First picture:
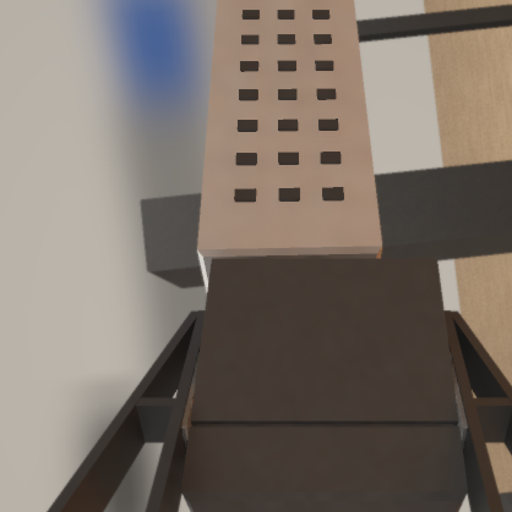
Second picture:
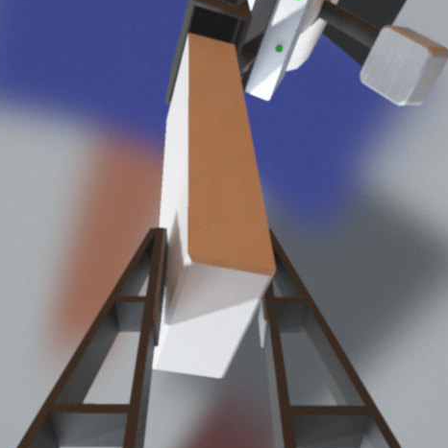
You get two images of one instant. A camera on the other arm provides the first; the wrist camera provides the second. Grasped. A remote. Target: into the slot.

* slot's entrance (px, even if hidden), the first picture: [324, 296]
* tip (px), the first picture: [291, 279]
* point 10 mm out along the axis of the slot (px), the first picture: [324, 262]
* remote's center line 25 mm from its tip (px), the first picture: [289, 200]
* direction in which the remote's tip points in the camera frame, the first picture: [0.04, 0.84, -0.54]
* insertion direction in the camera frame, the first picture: [0.00, 0.81, -0.58]
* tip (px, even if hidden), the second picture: [199, 82]
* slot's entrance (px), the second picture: [206, 62]
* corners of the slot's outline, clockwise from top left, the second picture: [195, 5], [245, 21], [216, 112], [170, 100]
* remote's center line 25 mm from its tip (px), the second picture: [200, 108]
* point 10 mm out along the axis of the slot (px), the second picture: [206, 70]
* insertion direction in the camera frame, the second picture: [0.01, -0.59, 0.81]
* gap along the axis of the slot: 6 mm
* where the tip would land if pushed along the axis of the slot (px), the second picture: [199, 78]
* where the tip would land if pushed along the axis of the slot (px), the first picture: [290, 299]
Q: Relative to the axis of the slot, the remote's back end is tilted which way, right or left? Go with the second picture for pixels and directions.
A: right
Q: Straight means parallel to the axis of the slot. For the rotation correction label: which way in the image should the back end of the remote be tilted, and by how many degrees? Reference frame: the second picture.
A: Left, 2.1°
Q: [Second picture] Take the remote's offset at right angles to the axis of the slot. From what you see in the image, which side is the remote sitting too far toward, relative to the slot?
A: The left
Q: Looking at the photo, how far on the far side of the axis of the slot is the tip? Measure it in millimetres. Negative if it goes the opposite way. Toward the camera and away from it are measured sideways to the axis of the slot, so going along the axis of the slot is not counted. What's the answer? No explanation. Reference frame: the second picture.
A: 7
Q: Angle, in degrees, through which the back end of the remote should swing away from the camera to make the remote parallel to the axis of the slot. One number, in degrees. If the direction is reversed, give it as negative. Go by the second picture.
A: -3.0
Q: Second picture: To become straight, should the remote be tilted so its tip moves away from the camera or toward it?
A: It should be tilted so its tip moves away from the camera.
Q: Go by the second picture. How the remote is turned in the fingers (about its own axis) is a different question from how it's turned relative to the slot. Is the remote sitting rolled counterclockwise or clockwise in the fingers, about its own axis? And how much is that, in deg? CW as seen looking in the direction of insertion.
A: 15.2° clockwise
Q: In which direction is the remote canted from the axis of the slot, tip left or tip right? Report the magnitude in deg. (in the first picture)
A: 2.5° right
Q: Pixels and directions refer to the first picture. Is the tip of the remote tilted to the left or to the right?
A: The tip is tilted to the right.
